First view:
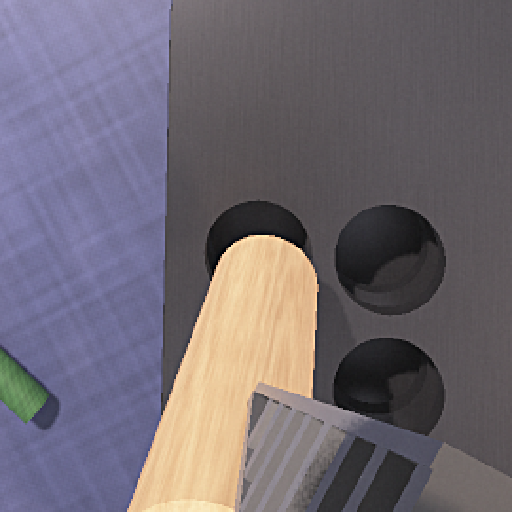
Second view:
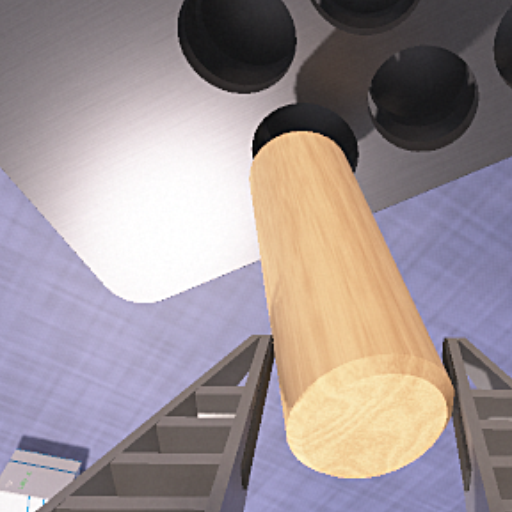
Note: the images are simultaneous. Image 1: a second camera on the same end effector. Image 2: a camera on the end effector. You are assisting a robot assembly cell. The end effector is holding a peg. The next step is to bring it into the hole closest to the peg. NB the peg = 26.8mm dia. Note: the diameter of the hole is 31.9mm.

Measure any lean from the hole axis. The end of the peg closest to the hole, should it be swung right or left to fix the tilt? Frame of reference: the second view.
It should be swung right.
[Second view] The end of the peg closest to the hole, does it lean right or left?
It leans left.
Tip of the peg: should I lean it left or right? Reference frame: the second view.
Right.
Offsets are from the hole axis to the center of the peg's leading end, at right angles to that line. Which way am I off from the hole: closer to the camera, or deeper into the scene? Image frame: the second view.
Closer to the camera.
